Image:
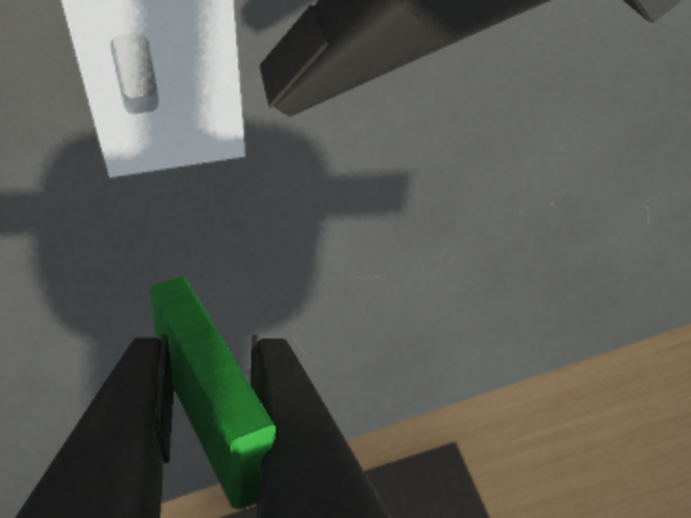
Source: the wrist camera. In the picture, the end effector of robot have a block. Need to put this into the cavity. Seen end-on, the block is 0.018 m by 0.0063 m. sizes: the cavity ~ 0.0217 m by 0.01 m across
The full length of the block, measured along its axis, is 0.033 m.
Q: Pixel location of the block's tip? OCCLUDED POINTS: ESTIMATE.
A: [169, 316]
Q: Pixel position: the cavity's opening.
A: [135, 75]
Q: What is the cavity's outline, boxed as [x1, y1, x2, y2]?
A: [107, 30, 161, 115]
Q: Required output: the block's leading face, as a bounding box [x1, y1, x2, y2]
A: [153, 277, 184, 351]
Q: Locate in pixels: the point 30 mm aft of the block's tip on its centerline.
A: [244, 456]
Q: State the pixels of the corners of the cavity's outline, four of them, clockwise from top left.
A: [107, 37], [146, 30], [161, 110], [125, 115]
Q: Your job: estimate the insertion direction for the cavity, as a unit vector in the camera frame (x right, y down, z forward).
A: [-0.11, -0.72, 0.69]
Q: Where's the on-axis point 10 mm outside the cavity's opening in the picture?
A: [136, 92]
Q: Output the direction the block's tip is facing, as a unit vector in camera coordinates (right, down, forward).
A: [-0.39, -0.65, 0.65]
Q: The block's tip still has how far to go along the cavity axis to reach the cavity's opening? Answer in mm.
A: 88 mm
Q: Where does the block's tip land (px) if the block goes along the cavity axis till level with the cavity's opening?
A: [149, 84]
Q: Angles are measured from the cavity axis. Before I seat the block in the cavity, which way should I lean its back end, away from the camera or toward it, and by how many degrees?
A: Away from the camera, by 2 degrees.
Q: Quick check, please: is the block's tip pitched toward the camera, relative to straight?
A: No
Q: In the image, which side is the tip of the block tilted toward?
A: Left
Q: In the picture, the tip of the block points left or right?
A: left
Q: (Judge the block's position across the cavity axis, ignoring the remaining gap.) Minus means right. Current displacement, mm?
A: -4 mm
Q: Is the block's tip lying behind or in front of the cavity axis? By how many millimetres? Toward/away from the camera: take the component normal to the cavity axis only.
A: behind, 3 mm
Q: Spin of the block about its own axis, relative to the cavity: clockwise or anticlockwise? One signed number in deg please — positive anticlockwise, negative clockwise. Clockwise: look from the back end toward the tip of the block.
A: -5
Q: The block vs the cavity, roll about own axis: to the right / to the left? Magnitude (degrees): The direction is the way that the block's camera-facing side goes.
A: right, 5 deg
